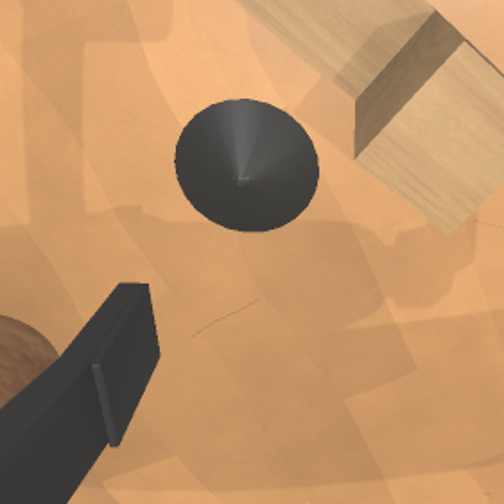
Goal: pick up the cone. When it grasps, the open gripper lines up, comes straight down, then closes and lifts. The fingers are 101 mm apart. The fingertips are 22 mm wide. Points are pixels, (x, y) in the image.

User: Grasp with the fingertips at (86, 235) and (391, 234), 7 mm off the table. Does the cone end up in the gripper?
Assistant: No
